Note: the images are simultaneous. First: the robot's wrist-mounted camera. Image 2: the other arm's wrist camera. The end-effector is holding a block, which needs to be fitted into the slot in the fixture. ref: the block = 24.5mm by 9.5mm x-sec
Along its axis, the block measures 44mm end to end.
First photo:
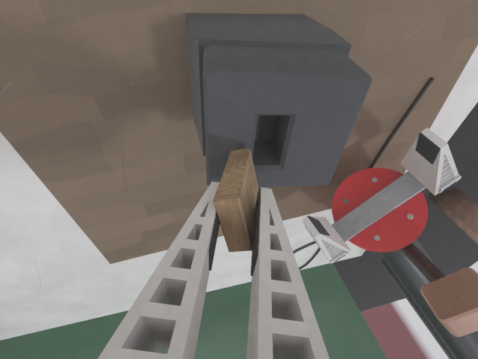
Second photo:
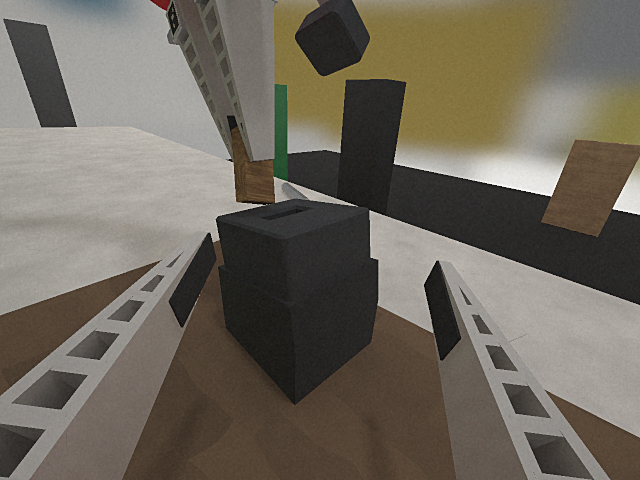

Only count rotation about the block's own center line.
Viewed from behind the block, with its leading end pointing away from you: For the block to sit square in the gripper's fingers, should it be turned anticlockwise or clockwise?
clockwise
